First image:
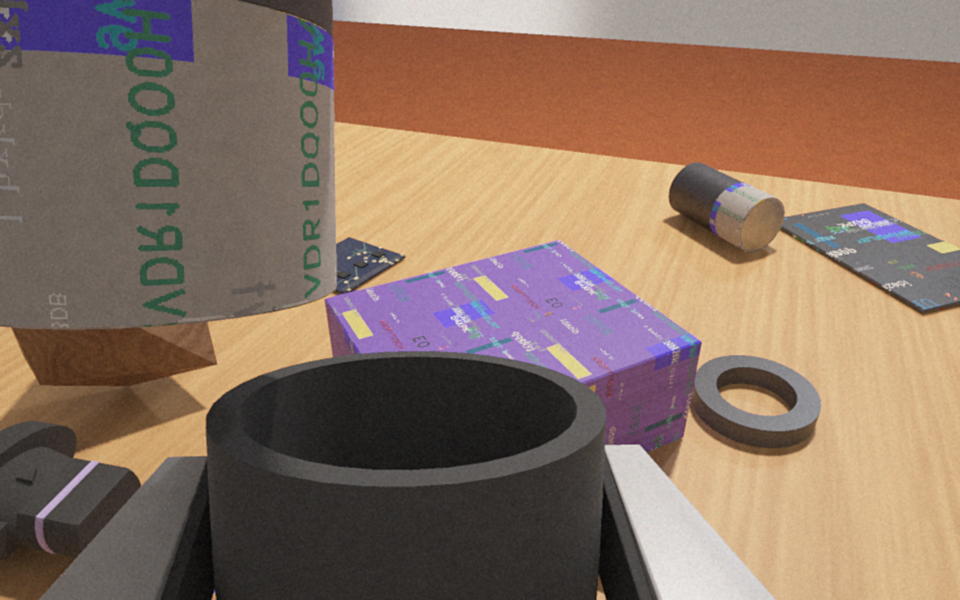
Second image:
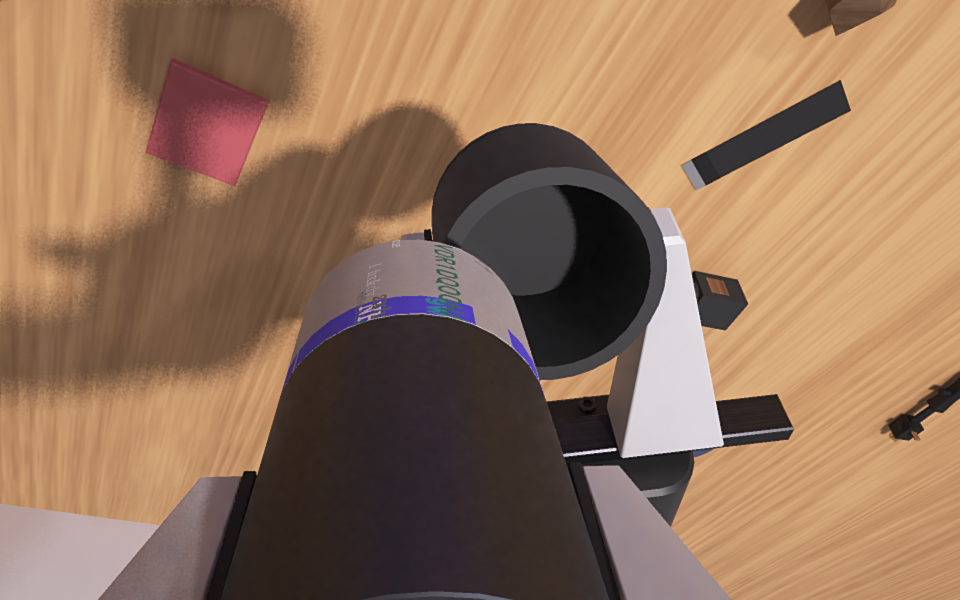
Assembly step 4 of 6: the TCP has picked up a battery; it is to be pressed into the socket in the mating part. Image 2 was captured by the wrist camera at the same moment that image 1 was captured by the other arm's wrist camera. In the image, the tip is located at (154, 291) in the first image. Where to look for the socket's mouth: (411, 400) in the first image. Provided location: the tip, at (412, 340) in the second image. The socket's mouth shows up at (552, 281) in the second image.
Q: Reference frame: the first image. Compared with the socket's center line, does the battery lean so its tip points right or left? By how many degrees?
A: 0 degrees
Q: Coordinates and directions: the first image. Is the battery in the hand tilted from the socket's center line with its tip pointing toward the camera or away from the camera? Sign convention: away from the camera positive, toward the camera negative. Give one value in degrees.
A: 0
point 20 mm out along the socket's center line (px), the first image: (411, 201)
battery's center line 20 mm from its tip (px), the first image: (140, 65)
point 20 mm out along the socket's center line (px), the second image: (578, 340)
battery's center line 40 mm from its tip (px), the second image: (415, 539)
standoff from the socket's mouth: 11.5 mm
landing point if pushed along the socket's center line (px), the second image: (413, 306)
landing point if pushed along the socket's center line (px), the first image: (163, 410)
